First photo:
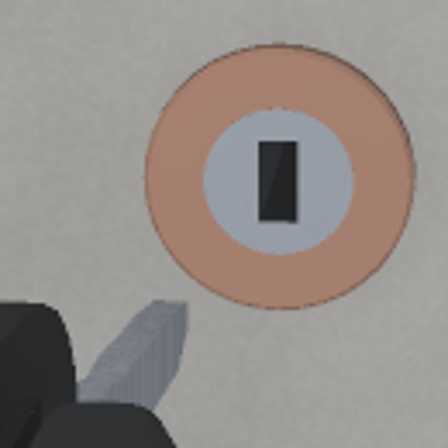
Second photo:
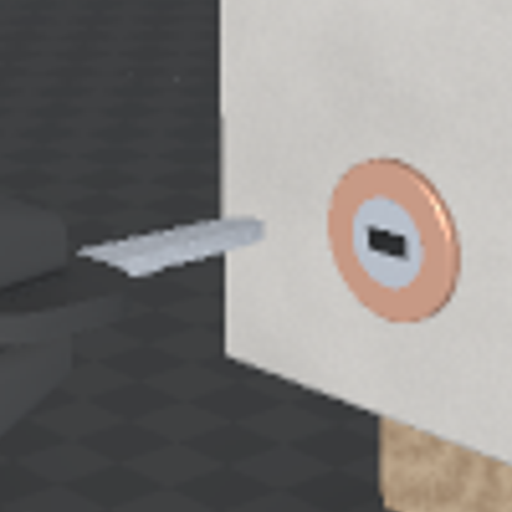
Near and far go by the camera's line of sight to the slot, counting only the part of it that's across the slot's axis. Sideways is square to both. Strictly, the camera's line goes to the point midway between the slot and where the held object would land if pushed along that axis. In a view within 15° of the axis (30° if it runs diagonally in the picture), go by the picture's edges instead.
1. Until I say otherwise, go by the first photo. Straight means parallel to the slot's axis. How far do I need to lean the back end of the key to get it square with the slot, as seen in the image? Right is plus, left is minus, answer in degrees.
5°
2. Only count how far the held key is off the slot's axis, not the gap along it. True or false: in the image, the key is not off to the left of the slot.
False
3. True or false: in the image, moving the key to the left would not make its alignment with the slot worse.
False
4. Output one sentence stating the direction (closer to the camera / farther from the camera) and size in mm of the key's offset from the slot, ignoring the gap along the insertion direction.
The key is 5 mm farther from the camera.
